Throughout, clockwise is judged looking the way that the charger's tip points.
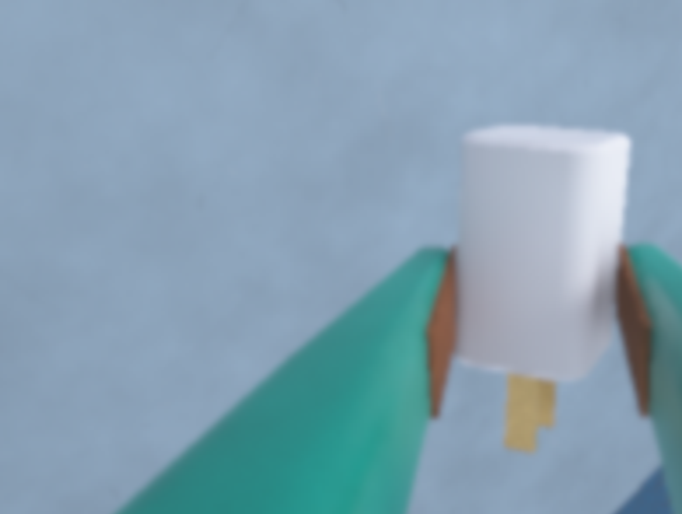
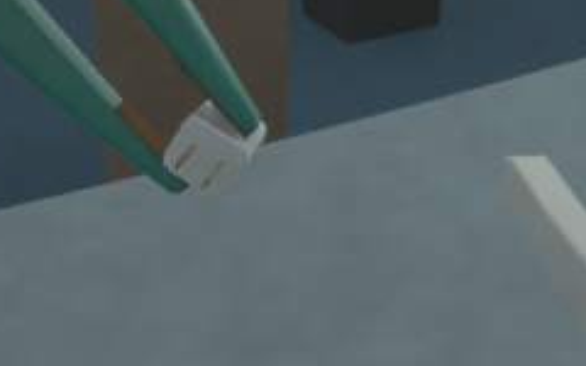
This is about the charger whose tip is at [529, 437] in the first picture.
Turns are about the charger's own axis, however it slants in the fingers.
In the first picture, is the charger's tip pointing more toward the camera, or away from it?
Away
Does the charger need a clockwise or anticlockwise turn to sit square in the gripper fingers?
Anticlockwise
